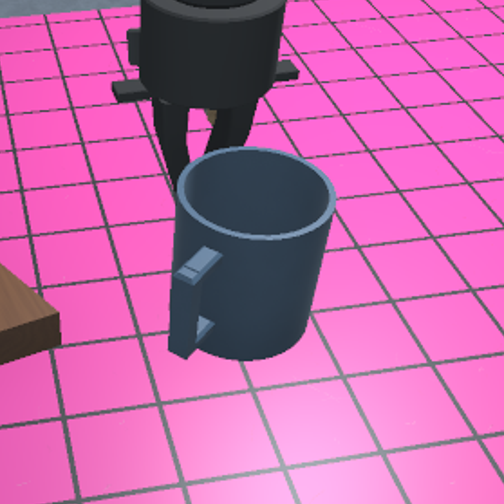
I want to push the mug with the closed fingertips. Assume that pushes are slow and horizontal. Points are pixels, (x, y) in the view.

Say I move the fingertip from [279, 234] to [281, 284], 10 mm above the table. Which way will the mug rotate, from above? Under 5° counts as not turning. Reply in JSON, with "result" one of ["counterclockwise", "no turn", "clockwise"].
{"result": "clockwise"}
